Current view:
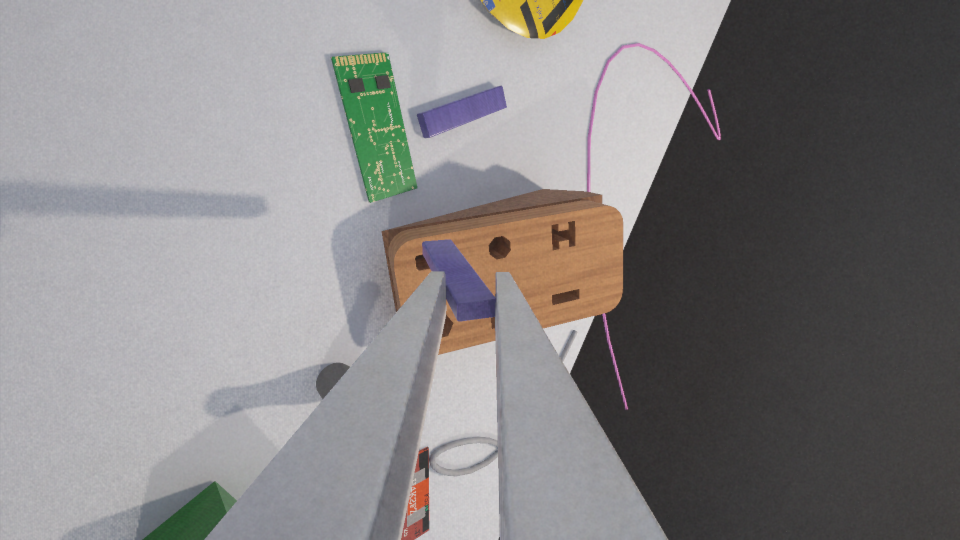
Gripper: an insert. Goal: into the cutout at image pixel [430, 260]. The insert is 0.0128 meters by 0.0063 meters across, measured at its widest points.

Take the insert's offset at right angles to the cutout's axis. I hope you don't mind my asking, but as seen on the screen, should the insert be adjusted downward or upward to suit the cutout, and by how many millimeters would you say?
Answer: Downward, 13.7 mm
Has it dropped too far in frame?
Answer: No
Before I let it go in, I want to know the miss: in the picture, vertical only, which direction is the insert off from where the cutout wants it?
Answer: Up
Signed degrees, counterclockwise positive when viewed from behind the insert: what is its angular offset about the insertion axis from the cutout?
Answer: -5.4
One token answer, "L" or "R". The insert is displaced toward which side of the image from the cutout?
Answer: L
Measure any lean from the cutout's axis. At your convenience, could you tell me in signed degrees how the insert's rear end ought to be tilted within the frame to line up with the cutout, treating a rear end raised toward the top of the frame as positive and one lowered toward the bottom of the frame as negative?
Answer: +5.2°
